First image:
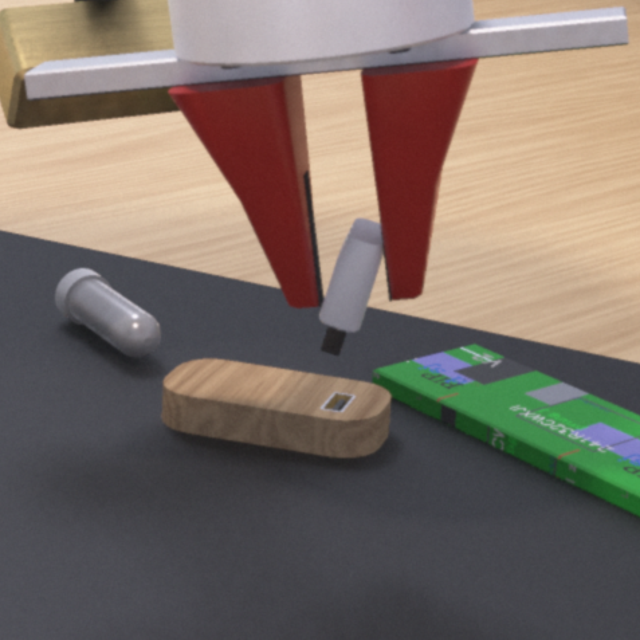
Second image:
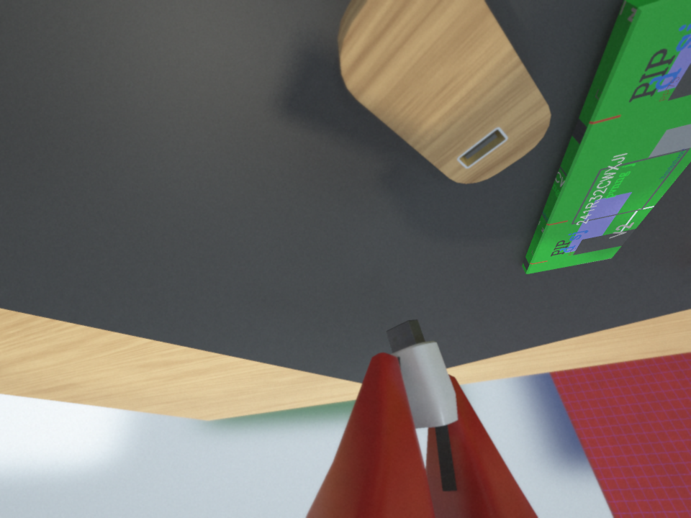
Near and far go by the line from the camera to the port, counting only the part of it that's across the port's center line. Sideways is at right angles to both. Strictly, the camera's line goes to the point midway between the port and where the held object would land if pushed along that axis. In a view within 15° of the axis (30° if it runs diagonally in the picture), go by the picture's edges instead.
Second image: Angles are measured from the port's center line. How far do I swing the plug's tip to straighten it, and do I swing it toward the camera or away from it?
13°, away from the camera
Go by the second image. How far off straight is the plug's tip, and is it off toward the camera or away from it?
13°, toward the camera
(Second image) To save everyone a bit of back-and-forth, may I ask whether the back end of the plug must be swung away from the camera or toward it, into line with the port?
Toward
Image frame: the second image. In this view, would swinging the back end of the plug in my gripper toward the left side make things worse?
No
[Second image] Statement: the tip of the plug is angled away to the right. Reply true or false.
false
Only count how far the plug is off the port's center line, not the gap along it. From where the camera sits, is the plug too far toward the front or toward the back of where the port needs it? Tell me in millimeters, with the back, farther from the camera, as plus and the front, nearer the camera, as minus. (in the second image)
+28 mm
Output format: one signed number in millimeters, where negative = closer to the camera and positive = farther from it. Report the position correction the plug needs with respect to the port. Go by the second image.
-28
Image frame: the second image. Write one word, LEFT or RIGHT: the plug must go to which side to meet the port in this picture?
RIGHT
